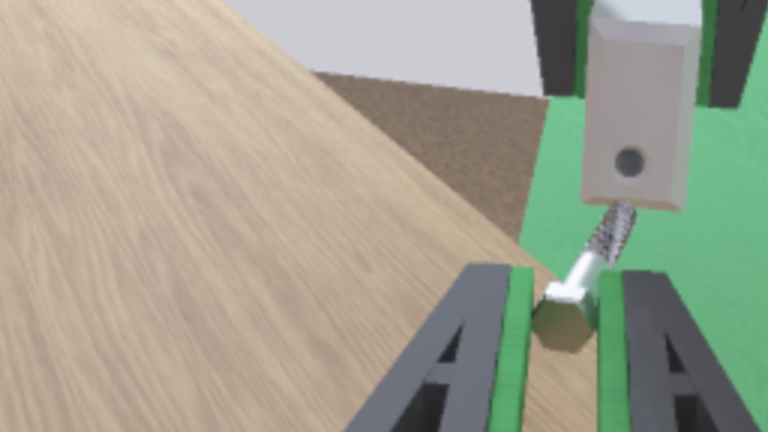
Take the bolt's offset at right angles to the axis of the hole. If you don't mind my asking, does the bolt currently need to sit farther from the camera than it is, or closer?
farther
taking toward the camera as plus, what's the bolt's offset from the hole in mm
+3 mm
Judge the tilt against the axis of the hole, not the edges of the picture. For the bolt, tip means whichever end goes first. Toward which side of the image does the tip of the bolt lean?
Right
